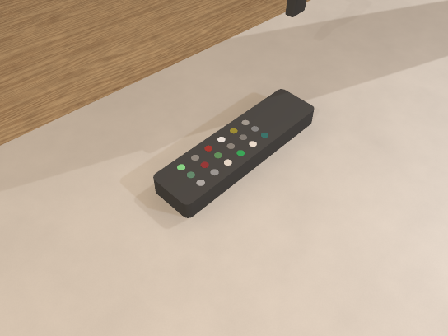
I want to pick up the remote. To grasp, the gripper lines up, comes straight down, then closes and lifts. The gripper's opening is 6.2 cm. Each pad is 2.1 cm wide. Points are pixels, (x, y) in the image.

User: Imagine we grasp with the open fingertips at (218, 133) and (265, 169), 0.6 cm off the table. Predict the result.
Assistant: It's held firmly, and lifts cleanly.
